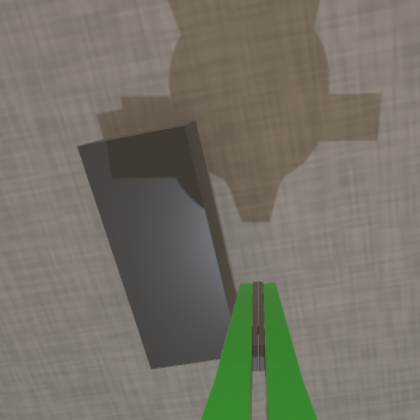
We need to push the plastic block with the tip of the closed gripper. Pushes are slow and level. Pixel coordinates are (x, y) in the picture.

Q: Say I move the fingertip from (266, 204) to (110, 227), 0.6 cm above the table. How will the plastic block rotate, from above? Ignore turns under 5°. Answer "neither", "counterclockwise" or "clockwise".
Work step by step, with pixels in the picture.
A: In the picture, it goes mostly left.
The center of mass is at (172, 248). Projected to the push's height, it's at (176, 242).
The push's line passes above the center of mass.
Pushing left, above the center of mass, turns it counterclockwise.
Answer: counterclockwise
